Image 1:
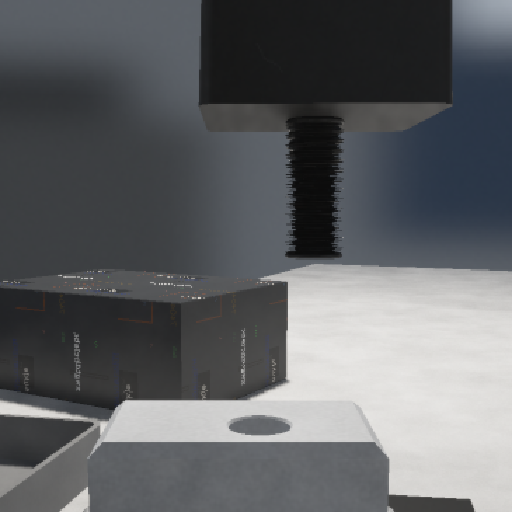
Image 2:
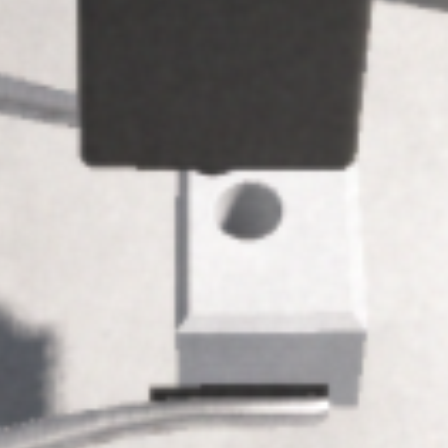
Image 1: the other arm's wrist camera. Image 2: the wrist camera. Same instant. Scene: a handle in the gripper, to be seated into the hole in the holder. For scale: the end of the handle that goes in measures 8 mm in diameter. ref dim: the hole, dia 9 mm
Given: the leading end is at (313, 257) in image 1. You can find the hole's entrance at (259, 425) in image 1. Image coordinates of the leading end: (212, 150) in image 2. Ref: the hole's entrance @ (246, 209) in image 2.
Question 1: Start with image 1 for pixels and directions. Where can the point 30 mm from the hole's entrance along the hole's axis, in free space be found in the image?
(260, 216)
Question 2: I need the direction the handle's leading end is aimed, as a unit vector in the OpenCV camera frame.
[0.00, 0.99, 0.12]
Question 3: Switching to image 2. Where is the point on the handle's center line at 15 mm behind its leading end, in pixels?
(216, 74)
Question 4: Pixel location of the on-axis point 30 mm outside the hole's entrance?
(248, 74)
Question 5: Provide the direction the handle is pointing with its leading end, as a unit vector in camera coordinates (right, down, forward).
[-0.04, 0.58, 0.81]
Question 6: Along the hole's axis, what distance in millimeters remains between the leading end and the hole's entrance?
25 mm
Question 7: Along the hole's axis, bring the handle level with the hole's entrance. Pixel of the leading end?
(214, 256)
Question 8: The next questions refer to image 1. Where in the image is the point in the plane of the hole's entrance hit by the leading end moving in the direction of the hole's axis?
(310, 434)
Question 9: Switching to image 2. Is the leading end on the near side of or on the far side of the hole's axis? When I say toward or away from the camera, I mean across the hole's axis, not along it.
near side
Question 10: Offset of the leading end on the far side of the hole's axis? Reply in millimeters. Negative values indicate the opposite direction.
-7
